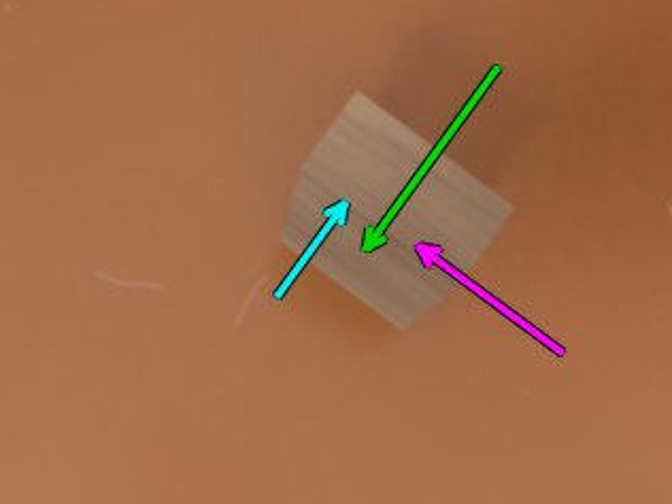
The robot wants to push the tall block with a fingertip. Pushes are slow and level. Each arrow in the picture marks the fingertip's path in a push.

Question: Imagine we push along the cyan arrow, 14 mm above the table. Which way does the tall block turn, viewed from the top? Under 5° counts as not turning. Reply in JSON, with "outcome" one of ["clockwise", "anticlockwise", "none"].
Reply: {"outcome": "clockwise"}
